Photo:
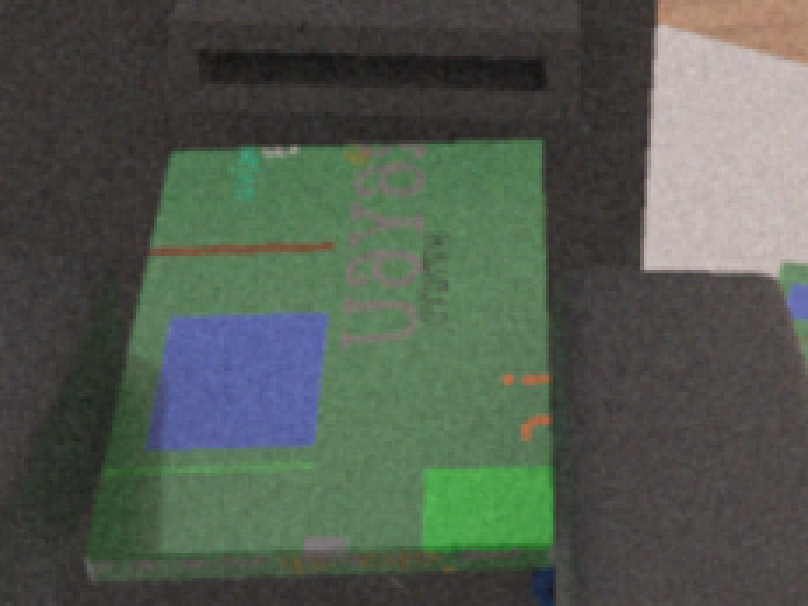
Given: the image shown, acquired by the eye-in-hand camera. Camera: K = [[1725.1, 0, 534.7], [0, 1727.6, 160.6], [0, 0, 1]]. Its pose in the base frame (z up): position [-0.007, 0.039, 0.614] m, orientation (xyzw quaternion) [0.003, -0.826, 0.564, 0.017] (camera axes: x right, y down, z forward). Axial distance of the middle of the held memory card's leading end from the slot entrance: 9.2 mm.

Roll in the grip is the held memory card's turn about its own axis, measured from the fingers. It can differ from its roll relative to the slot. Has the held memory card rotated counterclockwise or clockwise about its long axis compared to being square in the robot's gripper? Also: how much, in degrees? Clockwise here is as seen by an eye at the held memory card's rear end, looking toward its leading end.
counterclockwise, 4 degrees

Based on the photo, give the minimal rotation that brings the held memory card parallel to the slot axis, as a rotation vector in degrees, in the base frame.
[20, 0, -1]

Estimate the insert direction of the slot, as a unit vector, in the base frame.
[0.00, -1.00, 0.00]

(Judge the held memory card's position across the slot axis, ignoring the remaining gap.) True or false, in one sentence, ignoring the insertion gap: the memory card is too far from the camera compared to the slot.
True, it is too far from the camera.

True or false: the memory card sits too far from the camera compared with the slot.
True

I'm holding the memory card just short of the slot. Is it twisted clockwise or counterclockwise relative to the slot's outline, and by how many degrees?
Counterclockwise, 4 degrees.

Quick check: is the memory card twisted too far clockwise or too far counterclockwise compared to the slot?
counterclockwise

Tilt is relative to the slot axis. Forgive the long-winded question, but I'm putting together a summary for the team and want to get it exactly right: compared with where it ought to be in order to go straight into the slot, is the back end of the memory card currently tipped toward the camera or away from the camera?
Away

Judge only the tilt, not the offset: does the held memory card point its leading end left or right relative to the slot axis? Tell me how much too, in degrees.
left, 5 degrees

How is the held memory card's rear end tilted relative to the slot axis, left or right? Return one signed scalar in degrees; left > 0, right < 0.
-5

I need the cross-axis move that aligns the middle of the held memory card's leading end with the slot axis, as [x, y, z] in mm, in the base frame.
[-0.4, 0.0, 2.8]

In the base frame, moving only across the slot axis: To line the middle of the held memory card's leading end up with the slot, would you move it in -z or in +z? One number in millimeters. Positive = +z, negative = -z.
3

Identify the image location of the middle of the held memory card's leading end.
(358, 156)

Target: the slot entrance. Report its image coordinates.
(373, 70)

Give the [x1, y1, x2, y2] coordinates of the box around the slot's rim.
[197, 49, 548, 91]

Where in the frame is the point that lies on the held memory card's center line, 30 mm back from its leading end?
(323, 532)

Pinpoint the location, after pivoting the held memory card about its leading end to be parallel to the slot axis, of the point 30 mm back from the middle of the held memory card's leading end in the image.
(308, 376)

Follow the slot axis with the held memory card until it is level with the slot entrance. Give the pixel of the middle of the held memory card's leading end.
(368, 108)
